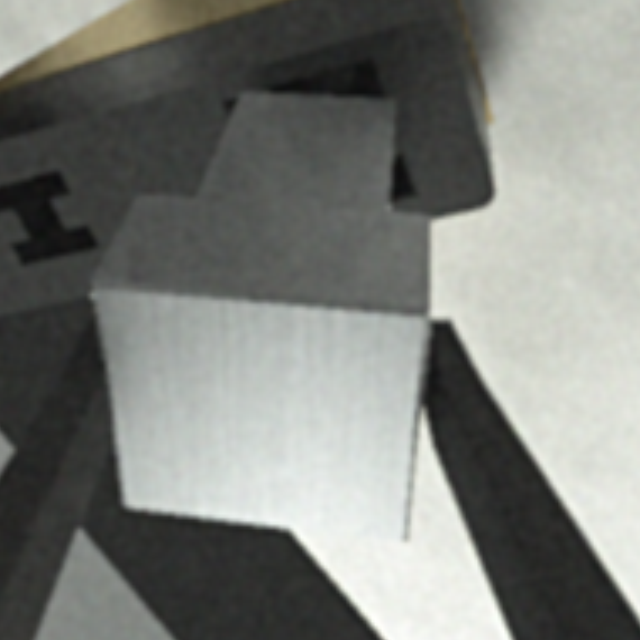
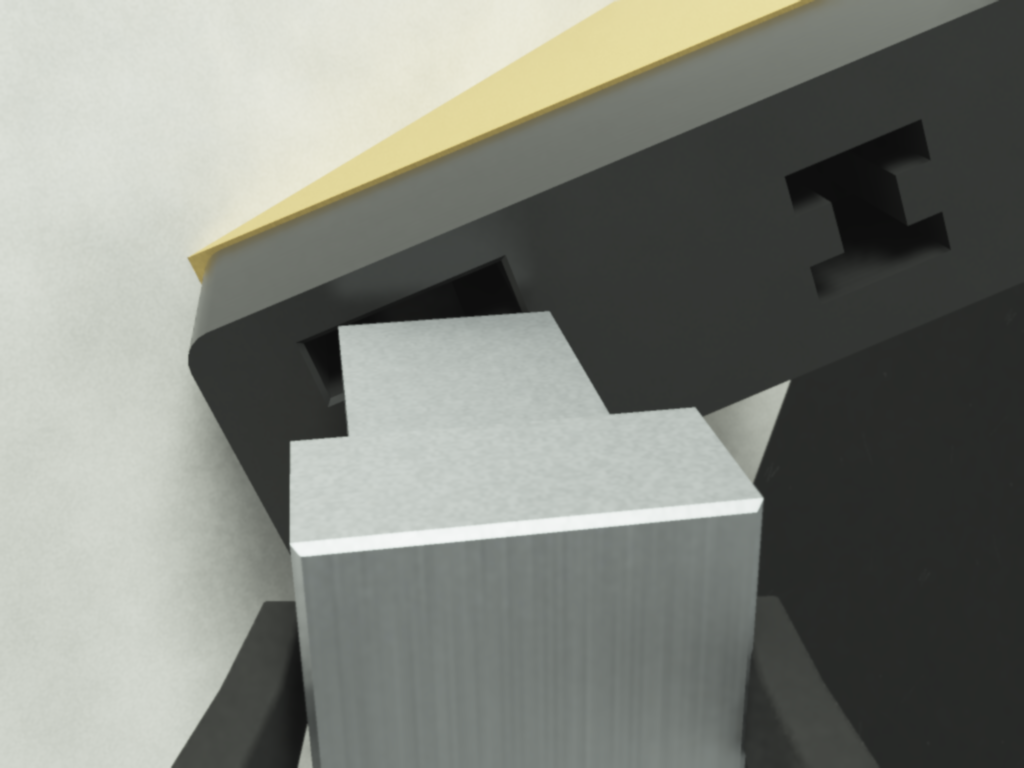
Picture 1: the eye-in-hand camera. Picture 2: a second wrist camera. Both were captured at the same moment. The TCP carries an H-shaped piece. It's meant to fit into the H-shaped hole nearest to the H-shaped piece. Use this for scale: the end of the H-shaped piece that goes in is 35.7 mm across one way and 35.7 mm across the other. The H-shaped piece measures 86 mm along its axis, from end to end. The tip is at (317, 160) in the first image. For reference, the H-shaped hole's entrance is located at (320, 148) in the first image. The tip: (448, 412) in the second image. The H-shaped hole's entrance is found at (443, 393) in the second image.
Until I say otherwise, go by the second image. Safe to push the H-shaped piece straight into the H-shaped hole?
No. Turn the H-shaped piece 20° counterclockwise, as seen from its back end. Then push it straight in.
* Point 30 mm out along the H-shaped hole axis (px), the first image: (306, 210)
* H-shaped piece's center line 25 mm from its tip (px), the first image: (305, 216)
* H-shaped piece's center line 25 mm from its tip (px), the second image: (466, 476)
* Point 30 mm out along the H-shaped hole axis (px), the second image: (465, 468)
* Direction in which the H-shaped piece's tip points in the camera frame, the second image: [-0.16, -0.38, 0.91]
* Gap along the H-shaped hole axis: 7.5 mm
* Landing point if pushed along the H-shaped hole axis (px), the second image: (443, 395)
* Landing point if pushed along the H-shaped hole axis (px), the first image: (320, 146)
